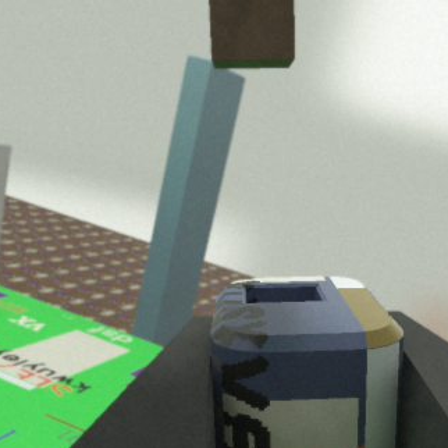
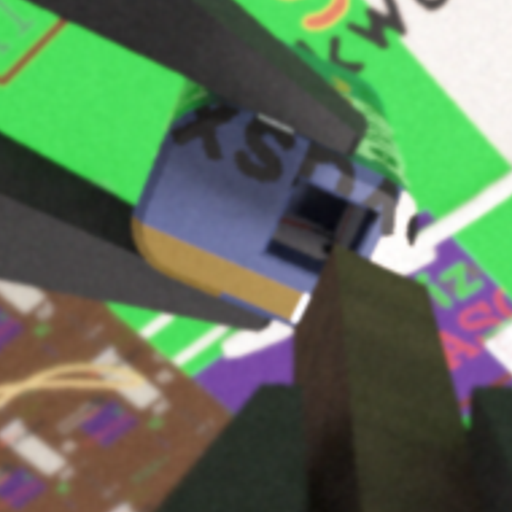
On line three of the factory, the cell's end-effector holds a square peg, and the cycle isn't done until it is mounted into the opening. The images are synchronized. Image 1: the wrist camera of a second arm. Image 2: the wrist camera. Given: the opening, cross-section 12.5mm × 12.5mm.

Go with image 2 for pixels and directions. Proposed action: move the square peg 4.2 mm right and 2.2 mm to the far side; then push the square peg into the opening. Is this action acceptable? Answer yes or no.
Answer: No. That move goes the wrong way. Shift the square peg 4.2 mm left and 2.2 mm to the far side. Then push it straight in.
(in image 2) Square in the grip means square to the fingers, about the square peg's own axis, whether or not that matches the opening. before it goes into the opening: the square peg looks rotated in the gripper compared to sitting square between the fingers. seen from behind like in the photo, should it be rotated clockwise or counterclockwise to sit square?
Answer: counterclockwise
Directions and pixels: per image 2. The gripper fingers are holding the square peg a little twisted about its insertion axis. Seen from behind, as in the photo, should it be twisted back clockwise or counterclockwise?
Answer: Counterclockwise
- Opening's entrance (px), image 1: (282, 292)
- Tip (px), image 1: (252, 64)
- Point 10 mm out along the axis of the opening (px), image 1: (281, 232)
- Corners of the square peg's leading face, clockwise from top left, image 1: (211, 59), (294, 59), (288, 68), (214, 68)
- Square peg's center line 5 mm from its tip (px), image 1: (251, 29)
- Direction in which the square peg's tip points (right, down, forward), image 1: [0.01, 0.96, 0.29]
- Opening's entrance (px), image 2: (320, 234)
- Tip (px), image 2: (359, 307)
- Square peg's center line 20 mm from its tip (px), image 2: (368, 377)
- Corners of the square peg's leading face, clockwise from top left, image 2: (335, 243), (427, 284), (382, 368), (292, 330)
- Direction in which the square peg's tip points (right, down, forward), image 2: [-0.04, -0.44, 0.90]
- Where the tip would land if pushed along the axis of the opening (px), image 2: (347, 216)
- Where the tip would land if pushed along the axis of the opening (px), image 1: (258, 289)
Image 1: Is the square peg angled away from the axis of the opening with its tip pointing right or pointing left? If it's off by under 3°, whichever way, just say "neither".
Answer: neither
